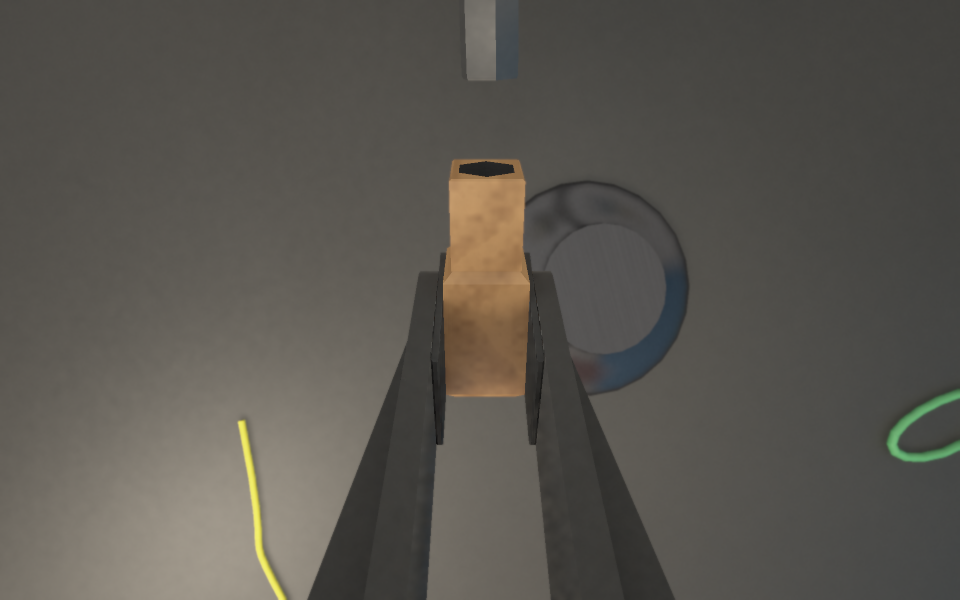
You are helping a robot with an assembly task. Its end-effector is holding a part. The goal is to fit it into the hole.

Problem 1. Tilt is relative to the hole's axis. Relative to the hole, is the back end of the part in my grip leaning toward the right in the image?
No

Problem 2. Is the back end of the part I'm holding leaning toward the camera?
No.

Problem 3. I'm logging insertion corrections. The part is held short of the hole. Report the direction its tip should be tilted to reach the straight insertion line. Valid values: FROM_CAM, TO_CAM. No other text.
FROM_CAM

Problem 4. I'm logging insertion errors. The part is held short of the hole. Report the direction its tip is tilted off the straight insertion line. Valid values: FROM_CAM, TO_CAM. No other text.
TO_CAM

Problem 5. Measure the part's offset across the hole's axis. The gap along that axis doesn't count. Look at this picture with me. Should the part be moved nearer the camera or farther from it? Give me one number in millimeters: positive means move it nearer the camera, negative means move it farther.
-1.5 mm

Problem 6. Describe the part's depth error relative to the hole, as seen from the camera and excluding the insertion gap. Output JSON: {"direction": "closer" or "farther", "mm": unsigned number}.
{"direction": "closer", "mm": 1.5}
